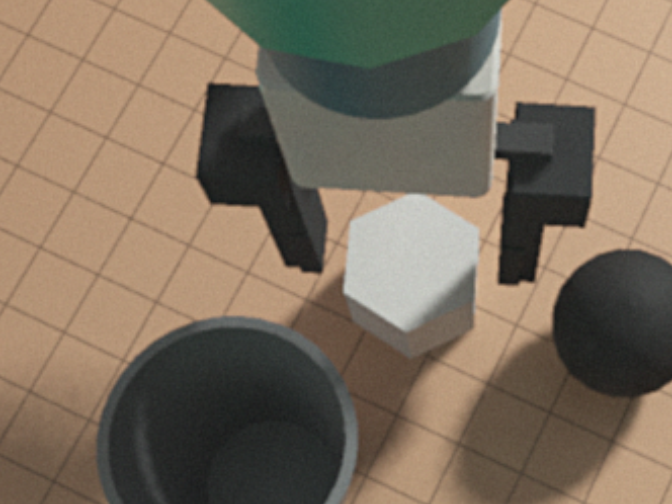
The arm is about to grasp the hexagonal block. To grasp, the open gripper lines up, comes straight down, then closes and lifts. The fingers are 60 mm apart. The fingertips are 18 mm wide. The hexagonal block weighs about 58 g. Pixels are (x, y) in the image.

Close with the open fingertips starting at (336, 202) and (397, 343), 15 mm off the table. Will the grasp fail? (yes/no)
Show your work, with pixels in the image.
Way in: a finger hits the hexagonal block at (406, 332).
Answer: yes
